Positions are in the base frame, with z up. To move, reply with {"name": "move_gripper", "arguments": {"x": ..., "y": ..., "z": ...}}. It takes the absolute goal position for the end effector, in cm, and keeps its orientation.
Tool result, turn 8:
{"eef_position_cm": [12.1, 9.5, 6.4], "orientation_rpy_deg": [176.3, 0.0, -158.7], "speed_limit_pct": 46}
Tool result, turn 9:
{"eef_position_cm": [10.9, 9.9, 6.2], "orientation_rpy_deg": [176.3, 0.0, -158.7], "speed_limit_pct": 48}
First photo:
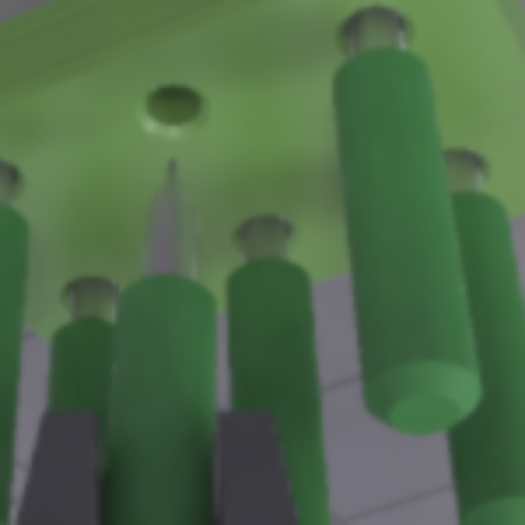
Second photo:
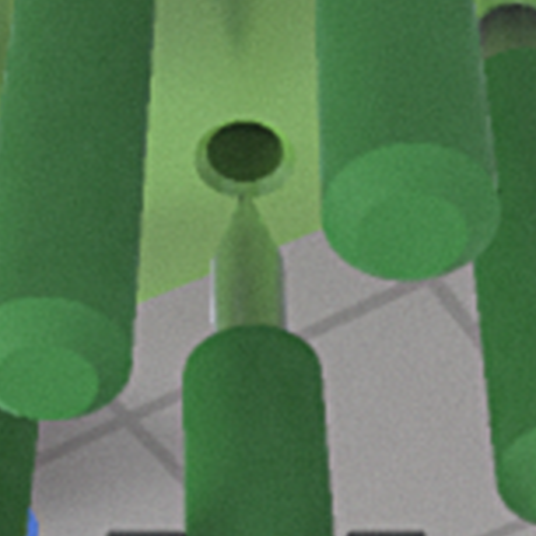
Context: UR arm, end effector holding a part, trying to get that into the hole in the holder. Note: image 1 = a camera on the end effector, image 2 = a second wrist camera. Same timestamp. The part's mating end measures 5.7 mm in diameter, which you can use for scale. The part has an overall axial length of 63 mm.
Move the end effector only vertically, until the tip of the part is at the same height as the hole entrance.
{"name": "move_gripper", "arguments": {"x": 10.9, "y": 9.9, "z": 5.5}}
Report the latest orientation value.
[176.3, 0.0, -158.7]
